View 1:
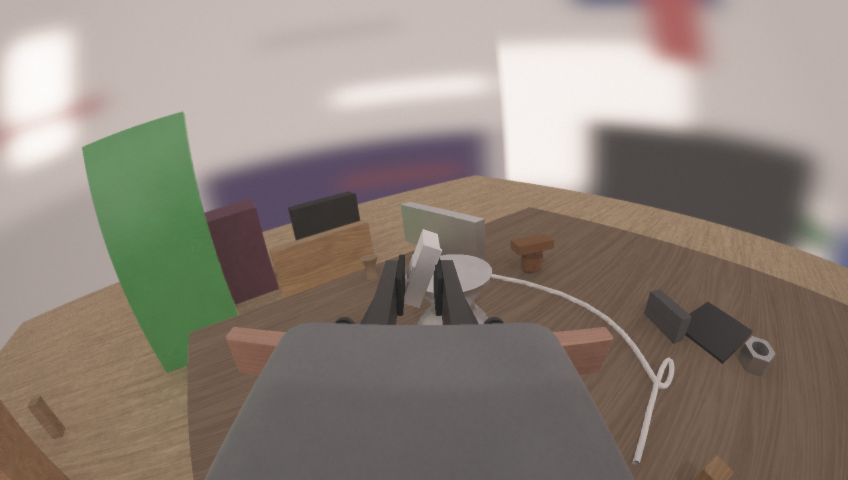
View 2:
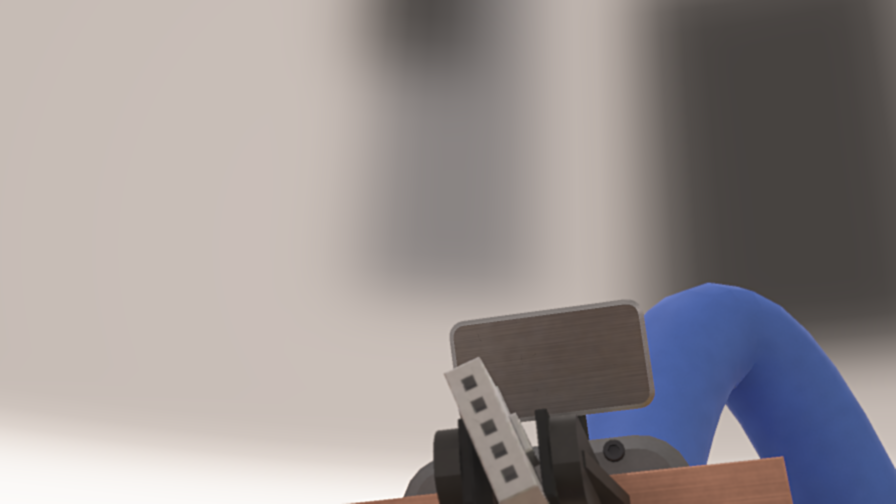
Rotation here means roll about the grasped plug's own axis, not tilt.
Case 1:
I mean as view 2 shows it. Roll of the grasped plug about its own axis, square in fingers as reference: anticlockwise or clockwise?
Anticlockwise
